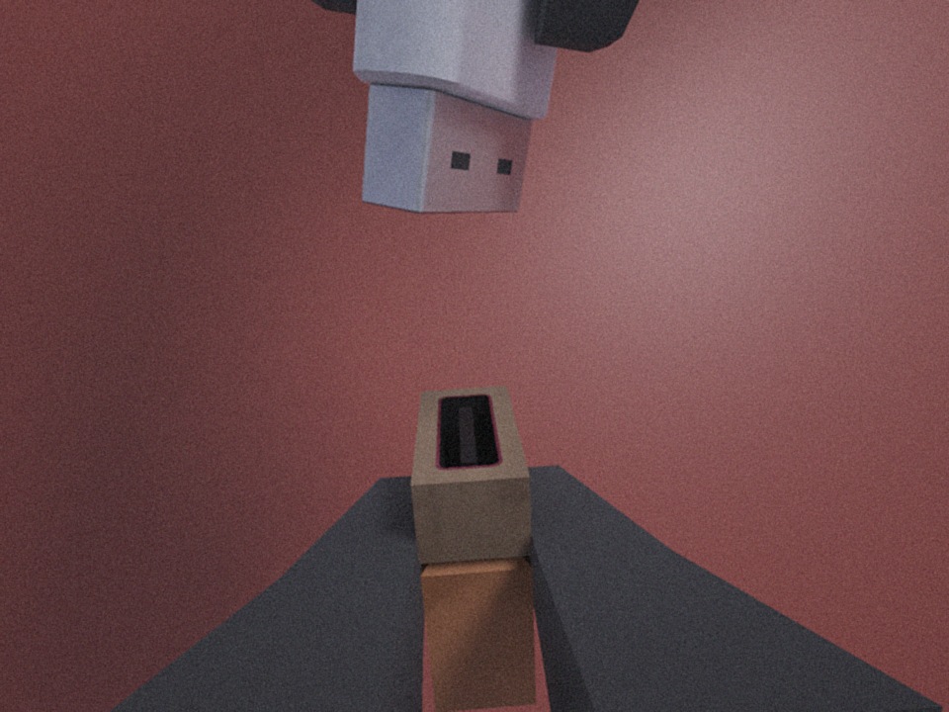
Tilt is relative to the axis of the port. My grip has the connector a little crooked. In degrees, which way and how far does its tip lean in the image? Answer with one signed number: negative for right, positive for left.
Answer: 11°
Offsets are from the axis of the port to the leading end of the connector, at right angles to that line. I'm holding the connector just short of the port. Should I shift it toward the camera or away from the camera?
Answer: I should shift it away from the camera.
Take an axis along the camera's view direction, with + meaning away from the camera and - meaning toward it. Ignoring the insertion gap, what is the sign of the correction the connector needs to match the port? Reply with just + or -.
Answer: +
